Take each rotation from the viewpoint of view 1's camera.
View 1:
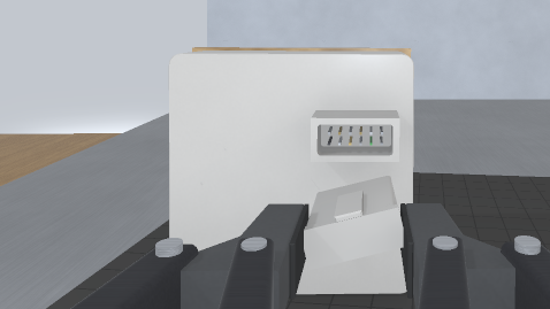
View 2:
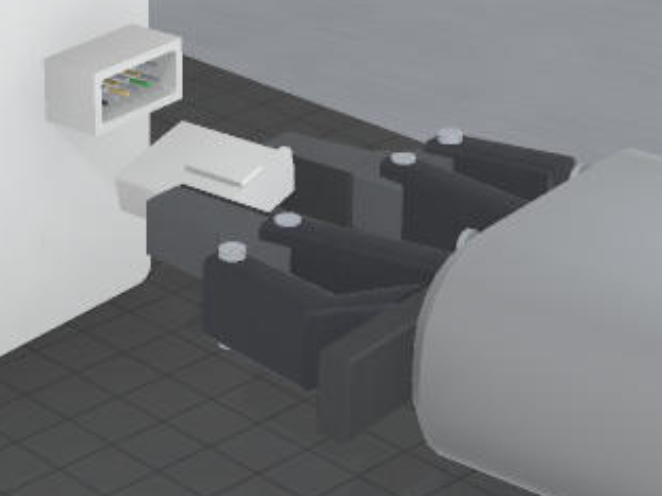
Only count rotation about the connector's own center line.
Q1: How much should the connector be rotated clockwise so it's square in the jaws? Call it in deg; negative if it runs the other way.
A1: 14
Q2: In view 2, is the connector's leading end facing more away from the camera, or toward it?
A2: Away
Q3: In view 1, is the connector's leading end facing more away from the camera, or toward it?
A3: Away
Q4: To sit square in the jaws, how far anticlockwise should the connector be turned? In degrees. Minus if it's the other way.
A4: -14
